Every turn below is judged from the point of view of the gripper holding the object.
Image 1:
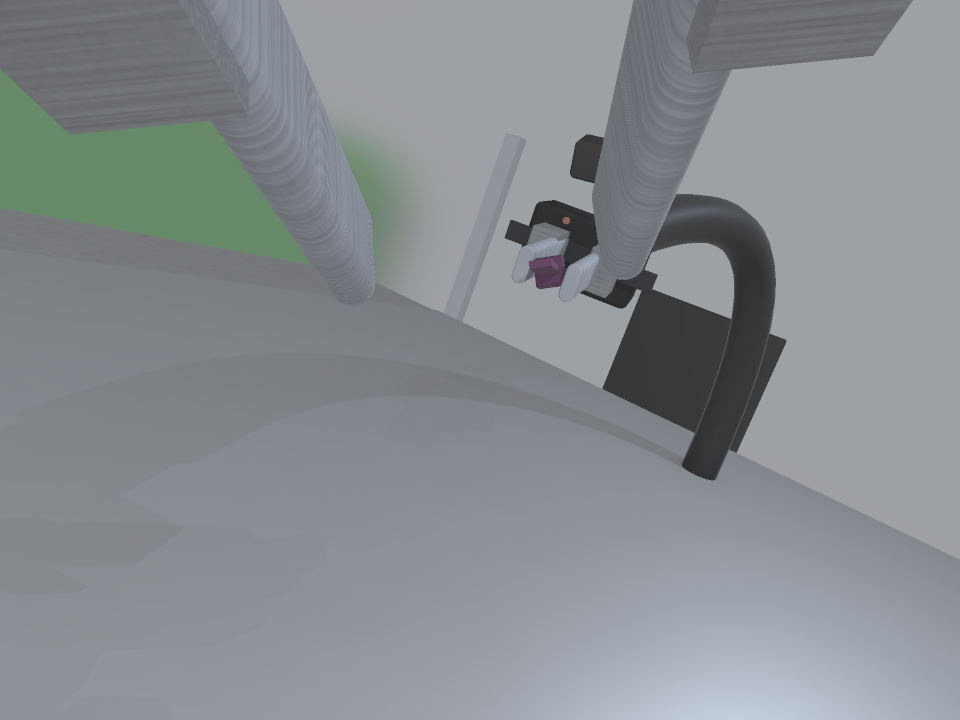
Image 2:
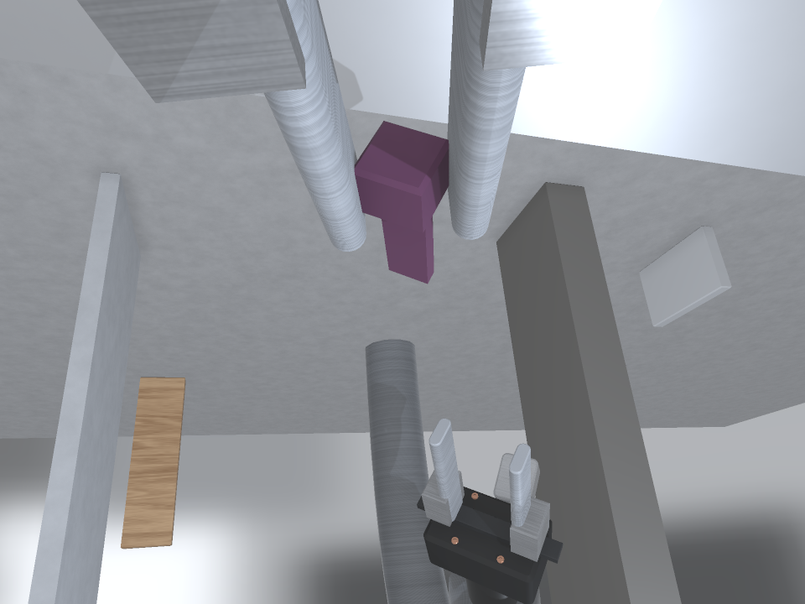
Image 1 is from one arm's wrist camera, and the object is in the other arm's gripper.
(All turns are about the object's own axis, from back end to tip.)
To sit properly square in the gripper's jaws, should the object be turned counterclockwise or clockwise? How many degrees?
29.1 deg counterclockwise
